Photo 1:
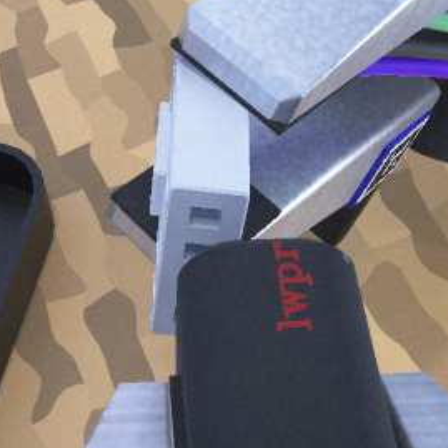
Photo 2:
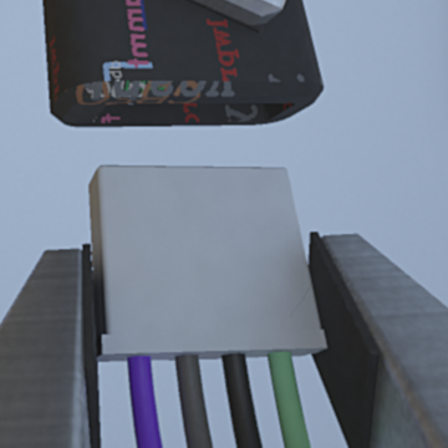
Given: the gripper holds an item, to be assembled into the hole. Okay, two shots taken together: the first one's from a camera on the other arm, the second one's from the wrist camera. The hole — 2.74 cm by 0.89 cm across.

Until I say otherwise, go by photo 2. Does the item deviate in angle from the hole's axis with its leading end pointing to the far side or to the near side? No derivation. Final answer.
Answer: far side
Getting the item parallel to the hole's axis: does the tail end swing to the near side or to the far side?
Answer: far side
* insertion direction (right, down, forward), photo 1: [0.02, 0.68, -0.74]
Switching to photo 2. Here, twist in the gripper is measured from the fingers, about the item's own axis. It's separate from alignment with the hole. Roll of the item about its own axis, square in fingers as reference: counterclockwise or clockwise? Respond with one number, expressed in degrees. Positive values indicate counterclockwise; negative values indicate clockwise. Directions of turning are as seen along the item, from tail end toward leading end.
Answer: -11
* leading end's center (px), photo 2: (186, 175)
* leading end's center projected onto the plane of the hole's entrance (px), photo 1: (201, 331)
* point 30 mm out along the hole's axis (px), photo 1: (224, 117)
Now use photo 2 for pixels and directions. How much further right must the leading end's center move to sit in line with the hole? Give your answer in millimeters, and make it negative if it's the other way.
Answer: 2.3
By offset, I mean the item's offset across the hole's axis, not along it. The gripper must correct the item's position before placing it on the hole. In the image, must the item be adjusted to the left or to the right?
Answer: To the right
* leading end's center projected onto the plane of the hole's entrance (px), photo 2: (179, 124)
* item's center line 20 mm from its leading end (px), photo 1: (200, 141)
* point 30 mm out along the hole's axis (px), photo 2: (232, 355)
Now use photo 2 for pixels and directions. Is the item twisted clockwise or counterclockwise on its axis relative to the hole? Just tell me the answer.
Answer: counterclockwise
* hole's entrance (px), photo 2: (193, 113)
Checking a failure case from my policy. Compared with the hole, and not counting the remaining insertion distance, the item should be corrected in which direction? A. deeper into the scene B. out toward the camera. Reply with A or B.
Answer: B
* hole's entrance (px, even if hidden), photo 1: (252, 329)
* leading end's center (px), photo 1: (196, 270)
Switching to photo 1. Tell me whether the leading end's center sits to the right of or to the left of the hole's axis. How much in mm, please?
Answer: left, 5.4 mm
